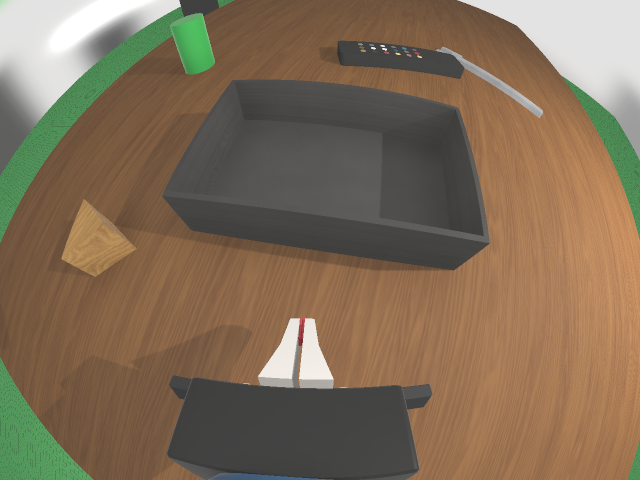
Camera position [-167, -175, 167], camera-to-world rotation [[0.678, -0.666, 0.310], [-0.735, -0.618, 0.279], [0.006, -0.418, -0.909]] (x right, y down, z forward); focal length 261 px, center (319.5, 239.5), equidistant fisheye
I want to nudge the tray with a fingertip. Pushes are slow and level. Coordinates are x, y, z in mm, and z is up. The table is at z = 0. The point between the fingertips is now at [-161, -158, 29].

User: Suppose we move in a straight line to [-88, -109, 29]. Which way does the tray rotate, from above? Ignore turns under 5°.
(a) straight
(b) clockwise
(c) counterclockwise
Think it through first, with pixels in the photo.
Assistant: The push goes from [302, 321] to [325, 184].
In the photo, it goes mostly up.
The center of mass is at [332, 164]. Projected to the push's height, it's at [333, 152].
The push's line passes through the center of mass.
Pushing up, through the center of mass, slides it with almost no turn.
Answer: a

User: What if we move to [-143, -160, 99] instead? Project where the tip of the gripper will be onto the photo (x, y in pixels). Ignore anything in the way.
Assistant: [337, 248]
